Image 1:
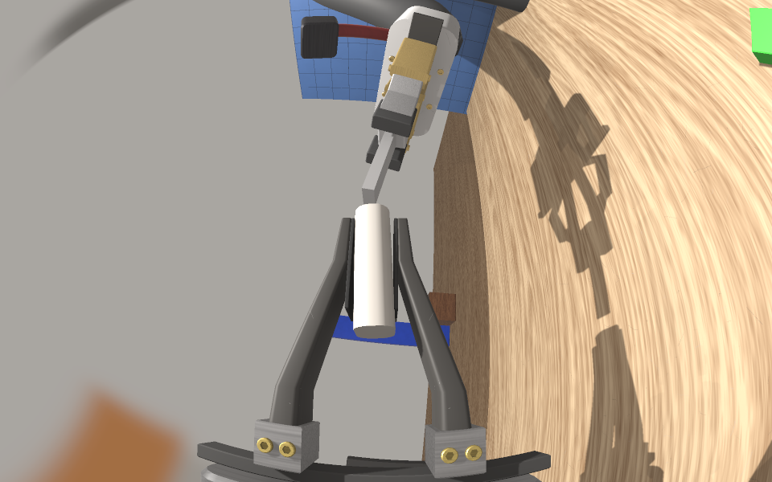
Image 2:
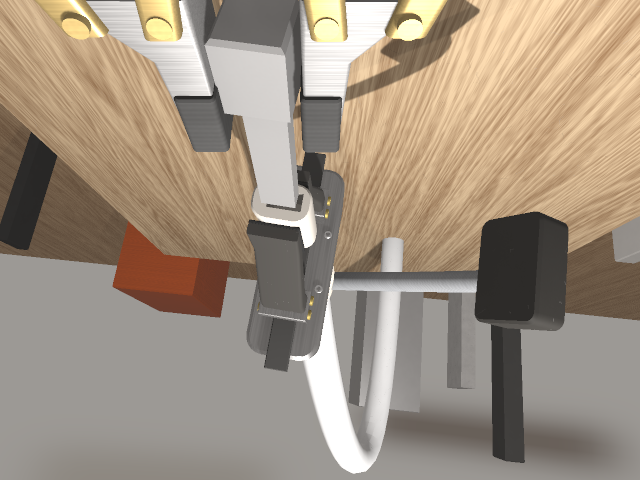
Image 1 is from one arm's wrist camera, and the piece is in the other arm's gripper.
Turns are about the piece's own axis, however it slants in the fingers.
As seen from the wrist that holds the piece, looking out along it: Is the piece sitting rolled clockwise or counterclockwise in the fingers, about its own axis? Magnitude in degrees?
Clockwise, 10°
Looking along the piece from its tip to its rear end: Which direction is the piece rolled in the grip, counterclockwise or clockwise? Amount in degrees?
Counterclockwise, 10°
